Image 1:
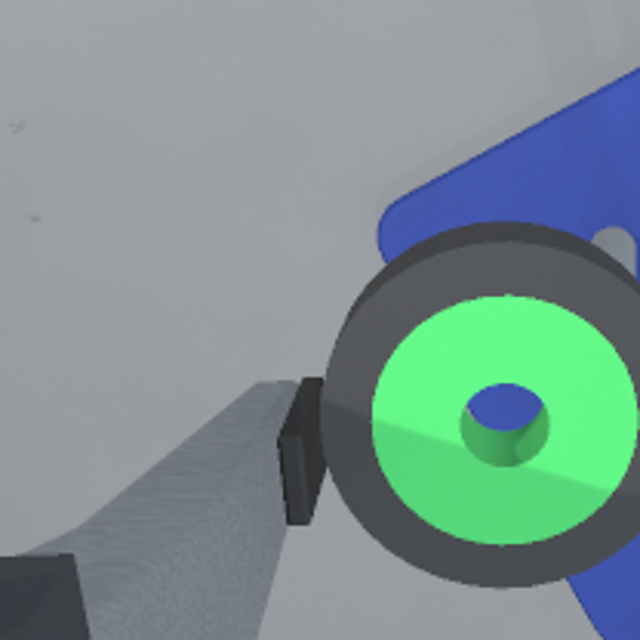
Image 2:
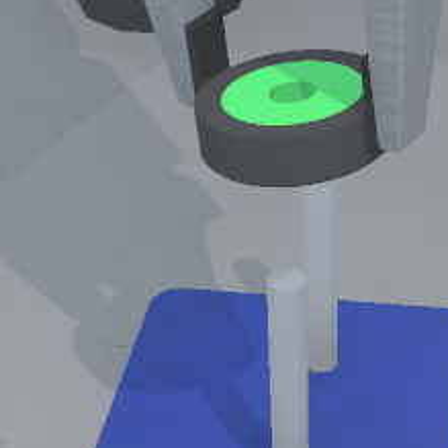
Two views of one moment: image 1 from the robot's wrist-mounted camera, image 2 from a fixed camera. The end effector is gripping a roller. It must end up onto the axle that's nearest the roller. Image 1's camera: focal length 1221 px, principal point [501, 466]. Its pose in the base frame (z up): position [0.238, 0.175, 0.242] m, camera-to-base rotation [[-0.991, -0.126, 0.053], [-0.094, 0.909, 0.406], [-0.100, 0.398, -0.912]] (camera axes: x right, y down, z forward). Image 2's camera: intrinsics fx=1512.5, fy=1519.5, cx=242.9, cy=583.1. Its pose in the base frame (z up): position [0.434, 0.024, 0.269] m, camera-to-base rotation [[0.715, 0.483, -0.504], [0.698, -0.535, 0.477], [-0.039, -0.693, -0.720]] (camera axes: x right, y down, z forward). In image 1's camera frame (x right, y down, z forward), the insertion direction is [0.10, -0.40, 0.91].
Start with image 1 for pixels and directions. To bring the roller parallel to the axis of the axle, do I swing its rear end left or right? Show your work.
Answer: Leading end at [503, 391]
10 mm back along its center line: [504, 424]
If it were straight, that would be at [494, 424]
The difference has a component of 10.3 px right
At about 9.33 px/mm, that's 10.3 / 9.33 = 1.1 mm
Its rear end leans asin(1.1 / 10) = 6° that way, so its leading end points left
Answer: Left
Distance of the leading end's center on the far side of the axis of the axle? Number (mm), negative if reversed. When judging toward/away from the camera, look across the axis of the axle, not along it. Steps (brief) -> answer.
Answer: Image 1: leading end at [503, 391], axle at [605, 353]
Image 2: leading end at [298, 141], axle at [286, 279]
Let g be the gap along the axis, d the offset away from image 1's camera, and s the offset to the right in image 1
s ≈ -12.1 mm
In image 1 it looks 5.0 mm out along the axis: 0.31 g + 0.94 d + 0.1 s = 5.0
In image 2 it looks 27.0 mm out along the axis: 0.82 g + 0.39 d + 0.41 s = 27.0
Solving: g = 42.5 mm, d = -7.4 mm
Answer: -7.4
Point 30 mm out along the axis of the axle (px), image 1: [599, 428]
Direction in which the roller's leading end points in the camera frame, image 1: [-0.01, -0.40, 0.92]
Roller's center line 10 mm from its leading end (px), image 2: [292, 93]
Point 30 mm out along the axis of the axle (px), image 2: [283, 161]
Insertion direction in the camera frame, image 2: [0.04, 0.69, 0.72]
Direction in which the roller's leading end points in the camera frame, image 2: [0.12, 0.74, 0.66]
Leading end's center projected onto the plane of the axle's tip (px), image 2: [300, 315]
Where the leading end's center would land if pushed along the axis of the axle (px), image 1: [532, 291]
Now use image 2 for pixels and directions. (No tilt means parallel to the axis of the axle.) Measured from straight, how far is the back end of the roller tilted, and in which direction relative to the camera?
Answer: 4°, away from the camera
